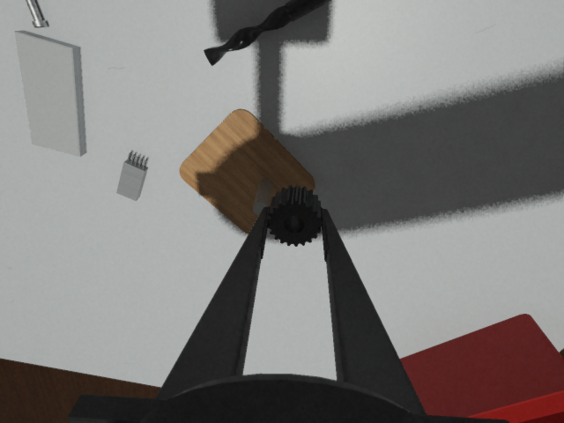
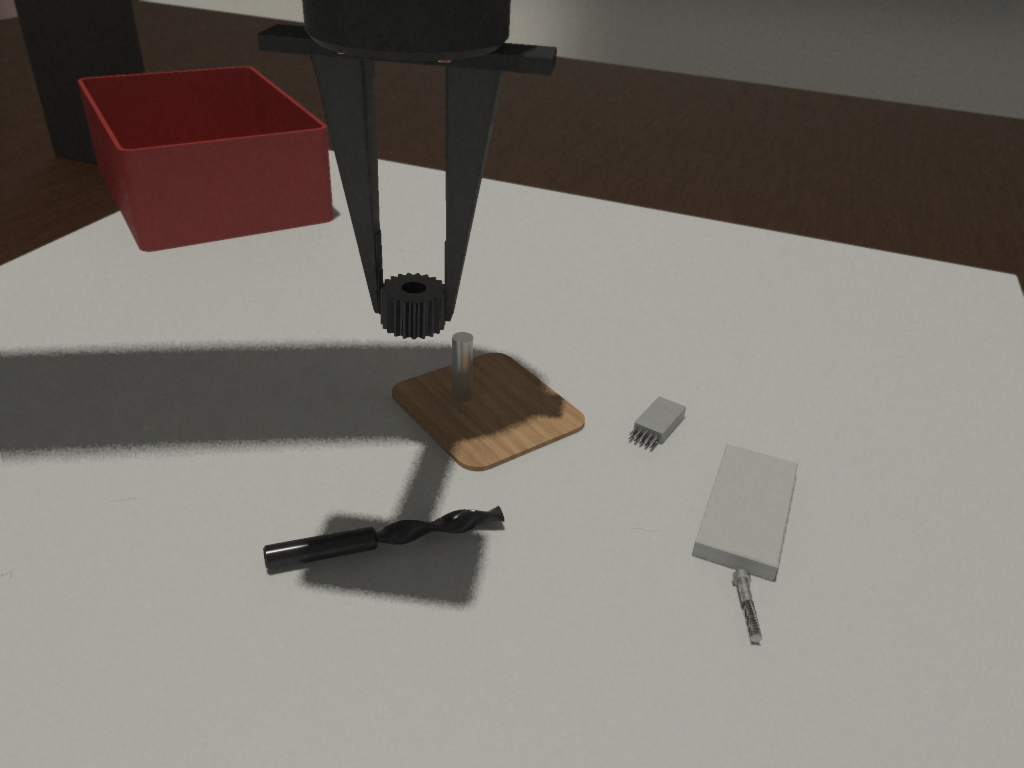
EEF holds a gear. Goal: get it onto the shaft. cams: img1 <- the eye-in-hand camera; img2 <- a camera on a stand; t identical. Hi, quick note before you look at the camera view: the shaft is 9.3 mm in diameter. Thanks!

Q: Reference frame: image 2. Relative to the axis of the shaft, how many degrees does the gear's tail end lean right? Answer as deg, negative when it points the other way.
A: 2
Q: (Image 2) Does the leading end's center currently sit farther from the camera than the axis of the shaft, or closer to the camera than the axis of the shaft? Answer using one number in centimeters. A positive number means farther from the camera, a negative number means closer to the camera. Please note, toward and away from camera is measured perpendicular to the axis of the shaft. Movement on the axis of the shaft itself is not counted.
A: -0.28
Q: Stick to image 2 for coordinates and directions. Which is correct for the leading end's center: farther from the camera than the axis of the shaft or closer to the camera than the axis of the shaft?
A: closer
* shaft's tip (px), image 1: [260, 209]
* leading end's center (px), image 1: [295, 207]
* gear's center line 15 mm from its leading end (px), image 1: [294, 222]
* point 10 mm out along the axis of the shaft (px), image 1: [258, 218]
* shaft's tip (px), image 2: [462, 337]
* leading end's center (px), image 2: [413, 322]
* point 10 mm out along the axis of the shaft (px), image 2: [463, 317]
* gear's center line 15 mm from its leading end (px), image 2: [413, 291]
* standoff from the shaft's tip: 0.86 cm
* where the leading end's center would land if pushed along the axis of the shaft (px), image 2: [413, 340]
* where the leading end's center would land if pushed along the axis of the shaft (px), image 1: [296, 199]
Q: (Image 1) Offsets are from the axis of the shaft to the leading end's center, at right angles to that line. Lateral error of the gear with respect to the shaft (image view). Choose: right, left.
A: Right
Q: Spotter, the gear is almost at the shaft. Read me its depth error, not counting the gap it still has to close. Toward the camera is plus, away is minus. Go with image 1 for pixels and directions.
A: +9.4 mm
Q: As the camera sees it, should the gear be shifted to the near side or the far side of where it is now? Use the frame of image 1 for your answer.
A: the far side
